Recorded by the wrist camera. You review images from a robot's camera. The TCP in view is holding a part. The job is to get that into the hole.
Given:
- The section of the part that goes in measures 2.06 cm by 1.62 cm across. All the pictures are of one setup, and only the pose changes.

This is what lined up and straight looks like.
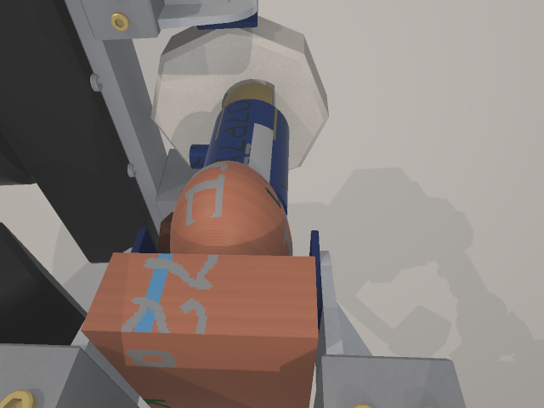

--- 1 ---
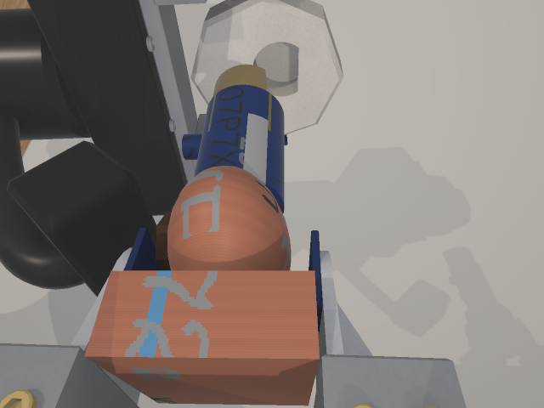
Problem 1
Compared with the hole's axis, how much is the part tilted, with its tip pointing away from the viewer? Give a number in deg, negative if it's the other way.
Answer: -6
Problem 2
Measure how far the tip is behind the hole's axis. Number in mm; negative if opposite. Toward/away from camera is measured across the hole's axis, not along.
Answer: -7
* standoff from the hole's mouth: 31 mm

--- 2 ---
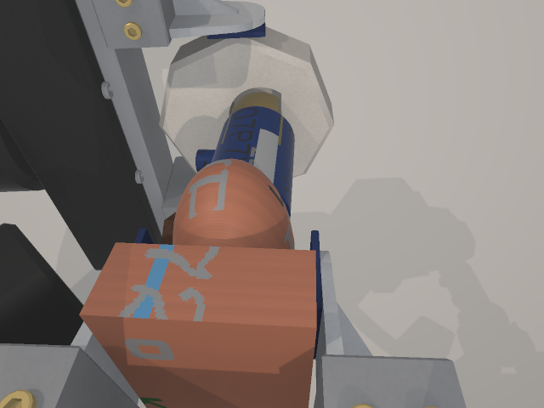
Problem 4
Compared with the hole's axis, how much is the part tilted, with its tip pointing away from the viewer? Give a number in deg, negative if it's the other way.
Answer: 1
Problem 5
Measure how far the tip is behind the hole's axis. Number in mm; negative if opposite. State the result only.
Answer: 0
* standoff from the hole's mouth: 1 mm

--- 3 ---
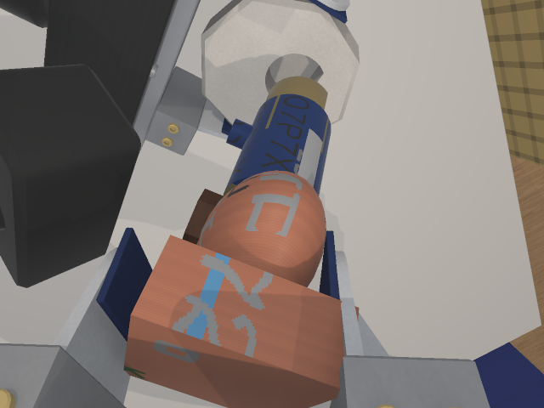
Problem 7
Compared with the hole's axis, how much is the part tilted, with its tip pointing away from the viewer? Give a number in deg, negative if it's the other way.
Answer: -2
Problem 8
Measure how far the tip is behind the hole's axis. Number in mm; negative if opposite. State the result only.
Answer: -5
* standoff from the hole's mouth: 21 mm

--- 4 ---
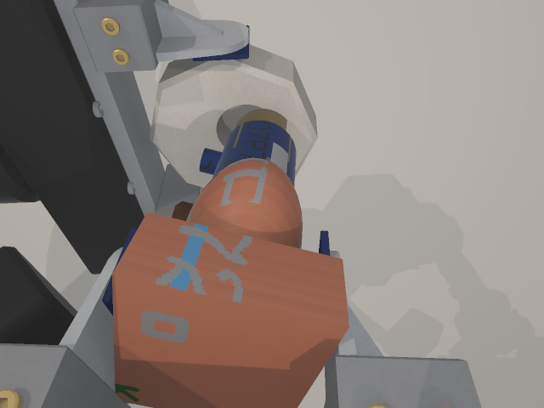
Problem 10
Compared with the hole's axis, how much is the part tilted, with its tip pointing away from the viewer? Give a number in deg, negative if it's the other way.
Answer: 9
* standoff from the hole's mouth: 2 mm

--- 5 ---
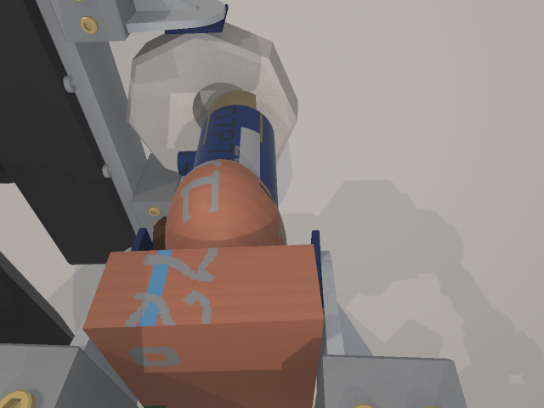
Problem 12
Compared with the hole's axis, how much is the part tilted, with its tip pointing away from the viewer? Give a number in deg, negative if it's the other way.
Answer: 2
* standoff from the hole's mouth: 2 mm

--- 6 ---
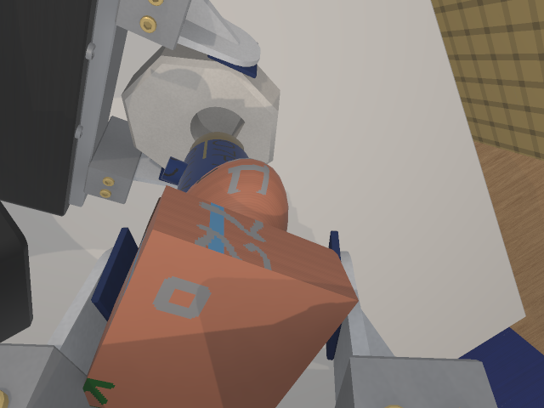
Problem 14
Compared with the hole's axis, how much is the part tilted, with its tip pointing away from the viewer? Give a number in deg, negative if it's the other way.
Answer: 22
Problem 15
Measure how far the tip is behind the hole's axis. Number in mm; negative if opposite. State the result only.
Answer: 2
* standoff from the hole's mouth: 12 mm

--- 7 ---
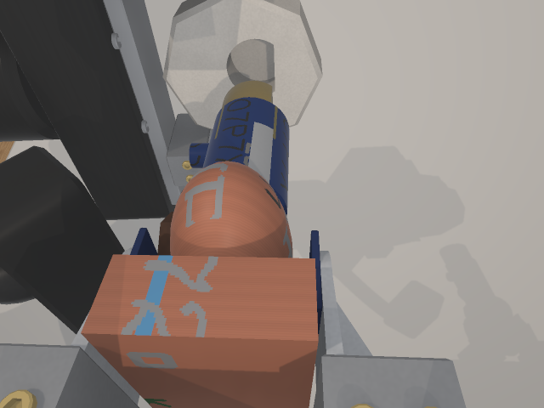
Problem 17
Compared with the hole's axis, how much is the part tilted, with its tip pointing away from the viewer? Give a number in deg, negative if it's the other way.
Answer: 0
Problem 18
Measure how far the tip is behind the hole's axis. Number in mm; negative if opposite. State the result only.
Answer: 1
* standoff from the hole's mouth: 23 mm
